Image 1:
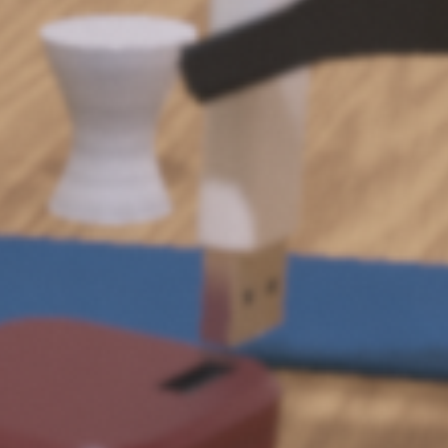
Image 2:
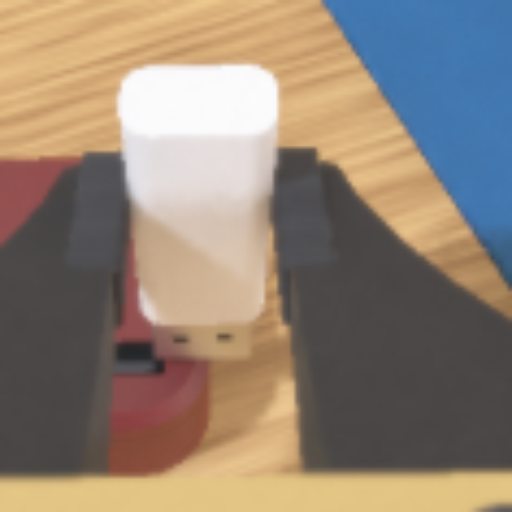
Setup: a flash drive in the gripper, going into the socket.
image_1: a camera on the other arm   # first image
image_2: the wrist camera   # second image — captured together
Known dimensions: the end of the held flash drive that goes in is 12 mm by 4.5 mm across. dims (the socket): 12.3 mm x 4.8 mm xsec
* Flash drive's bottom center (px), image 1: (240, 333)

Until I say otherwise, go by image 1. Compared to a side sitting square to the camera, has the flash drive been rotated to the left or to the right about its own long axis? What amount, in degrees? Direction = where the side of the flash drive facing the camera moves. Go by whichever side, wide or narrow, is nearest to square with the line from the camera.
Left, 30°
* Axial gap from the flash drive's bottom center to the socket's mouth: 2.5 mm

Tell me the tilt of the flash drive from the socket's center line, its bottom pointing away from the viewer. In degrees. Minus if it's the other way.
0
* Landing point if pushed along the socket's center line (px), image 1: (239, 352)
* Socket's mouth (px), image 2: (116, 358)
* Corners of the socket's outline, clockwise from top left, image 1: (152, 387), (207, 360), (241, 367), (187, 395)
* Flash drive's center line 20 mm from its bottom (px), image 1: (251, 171)

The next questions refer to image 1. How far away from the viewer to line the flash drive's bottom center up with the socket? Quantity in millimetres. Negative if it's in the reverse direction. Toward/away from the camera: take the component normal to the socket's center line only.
-9.9

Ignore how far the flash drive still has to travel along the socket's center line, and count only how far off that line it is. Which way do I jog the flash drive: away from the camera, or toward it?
toward
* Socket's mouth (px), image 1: (197, 377)
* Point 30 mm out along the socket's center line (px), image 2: (96, 236)
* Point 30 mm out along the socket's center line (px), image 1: (212, 128)
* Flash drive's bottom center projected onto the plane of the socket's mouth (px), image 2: (202, 350)
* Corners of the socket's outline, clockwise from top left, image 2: (68, 343), (164, 340), (165, 374), (67, 377)
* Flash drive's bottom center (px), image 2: (202, 342)
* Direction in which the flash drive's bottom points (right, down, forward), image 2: [0.02, 0.51, 0.86]
